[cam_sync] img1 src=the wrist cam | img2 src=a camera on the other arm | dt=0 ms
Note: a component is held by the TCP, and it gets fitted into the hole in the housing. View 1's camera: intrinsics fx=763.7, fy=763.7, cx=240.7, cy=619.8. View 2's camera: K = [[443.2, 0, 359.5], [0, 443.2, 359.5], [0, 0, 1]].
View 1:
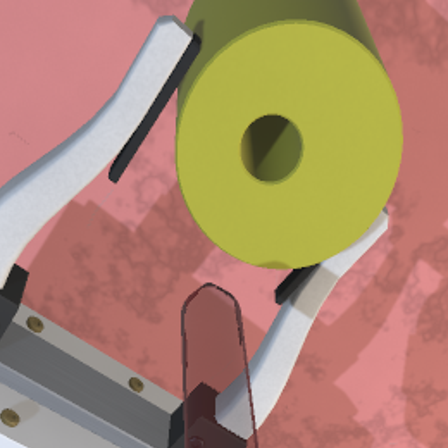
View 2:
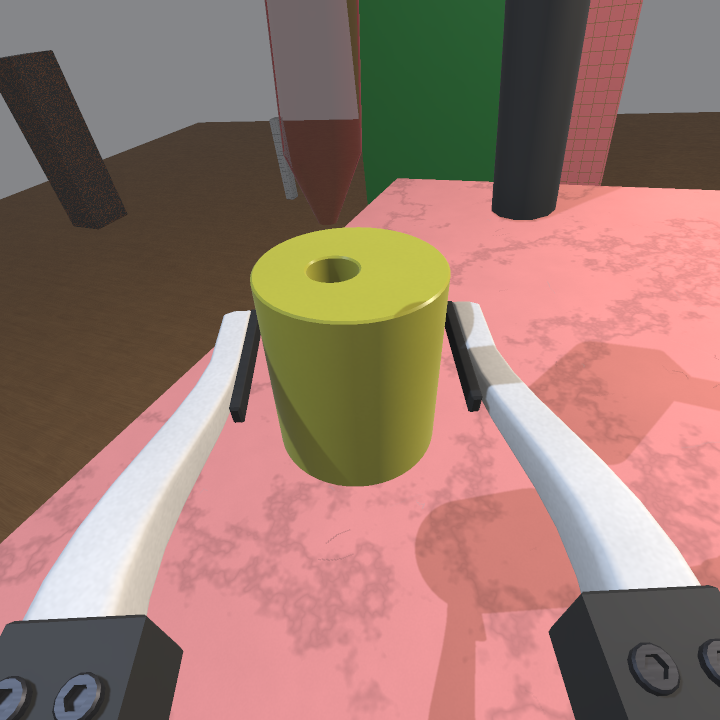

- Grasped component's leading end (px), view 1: [208, 289]
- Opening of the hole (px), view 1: [270, 150]
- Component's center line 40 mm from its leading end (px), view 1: [218, 409]
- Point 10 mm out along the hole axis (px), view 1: [273, 172]
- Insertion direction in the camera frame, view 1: [-0.03, -0.79, 0.61]
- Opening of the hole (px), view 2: [332, 268]
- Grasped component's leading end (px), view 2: [327, 221]
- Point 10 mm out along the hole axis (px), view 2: [329, 225]
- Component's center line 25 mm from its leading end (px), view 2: [313, 24]
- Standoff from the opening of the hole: 19.5 mm
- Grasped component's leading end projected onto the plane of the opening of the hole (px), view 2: [335, 323]
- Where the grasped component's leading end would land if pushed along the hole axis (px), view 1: [208, 240]
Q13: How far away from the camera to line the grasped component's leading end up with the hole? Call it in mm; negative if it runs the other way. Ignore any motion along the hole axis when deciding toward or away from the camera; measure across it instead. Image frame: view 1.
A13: -16.6
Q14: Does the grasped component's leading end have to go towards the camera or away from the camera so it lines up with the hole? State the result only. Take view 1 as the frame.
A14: Towards
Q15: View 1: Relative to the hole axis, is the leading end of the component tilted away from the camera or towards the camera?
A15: Away
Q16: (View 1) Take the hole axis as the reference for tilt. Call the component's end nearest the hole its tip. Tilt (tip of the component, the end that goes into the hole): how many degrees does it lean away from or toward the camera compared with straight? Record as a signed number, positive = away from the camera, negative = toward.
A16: 2°
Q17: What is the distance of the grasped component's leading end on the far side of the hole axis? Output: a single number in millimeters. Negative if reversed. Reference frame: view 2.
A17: -21.7
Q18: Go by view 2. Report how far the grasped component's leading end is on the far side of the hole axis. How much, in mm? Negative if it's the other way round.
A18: -21.7
